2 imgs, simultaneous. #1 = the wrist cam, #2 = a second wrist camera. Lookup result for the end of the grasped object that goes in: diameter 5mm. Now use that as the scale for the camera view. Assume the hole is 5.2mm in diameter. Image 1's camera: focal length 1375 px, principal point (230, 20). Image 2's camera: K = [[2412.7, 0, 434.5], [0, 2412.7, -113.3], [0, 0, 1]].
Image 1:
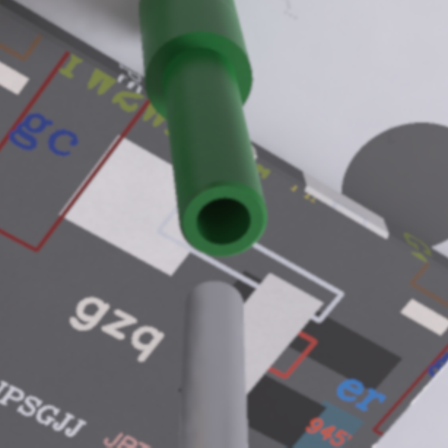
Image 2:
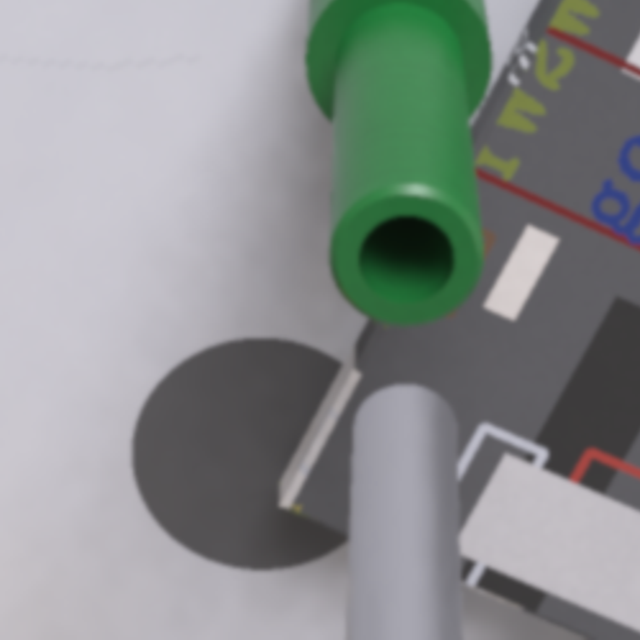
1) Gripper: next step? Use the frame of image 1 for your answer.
Swing the grasped object's tail end 5° right and 3° away from the camera, pivoting on its leading end. Shift the grasped object 2.0 mm right and 0.9 mm away from the camera. Then slide it straight in.
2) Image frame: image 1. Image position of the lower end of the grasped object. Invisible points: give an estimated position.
(214, 306)
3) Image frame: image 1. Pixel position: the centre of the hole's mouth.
(223, 221)
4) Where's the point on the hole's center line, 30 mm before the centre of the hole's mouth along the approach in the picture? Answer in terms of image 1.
(260, 433)
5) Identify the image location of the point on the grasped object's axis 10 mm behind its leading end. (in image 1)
(213, 378)
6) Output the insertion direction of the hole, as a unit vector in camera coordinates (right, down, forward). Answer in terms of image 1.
[-0.10, -0.39, 0.92]
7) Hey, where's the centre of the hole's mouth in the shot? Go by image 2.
(406, 259)
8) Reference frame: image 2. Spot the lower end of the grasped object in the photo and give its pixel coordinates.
(405, 429)
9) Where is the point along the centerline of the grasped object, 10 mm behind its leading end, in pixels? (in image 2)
(404, 557)
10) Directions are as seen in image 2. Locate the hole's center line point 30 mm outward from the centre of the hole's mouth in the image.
(418, 562)
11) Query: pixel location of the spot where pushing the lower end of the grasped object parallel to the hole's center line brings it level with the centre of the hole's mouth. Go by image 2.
(401, 297)
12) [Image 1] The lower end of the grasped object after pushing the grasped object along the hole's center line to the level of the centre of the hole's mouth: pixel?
(200, 216)
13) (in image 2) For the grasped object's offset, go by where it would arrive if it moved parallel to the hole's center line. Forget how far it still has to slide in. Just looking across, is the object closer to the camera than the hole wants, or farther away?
farther away
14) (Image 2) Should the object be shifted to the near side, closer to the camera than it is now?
Yes
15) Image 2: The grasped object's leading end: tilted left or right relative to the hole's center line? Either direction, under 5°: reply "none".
none
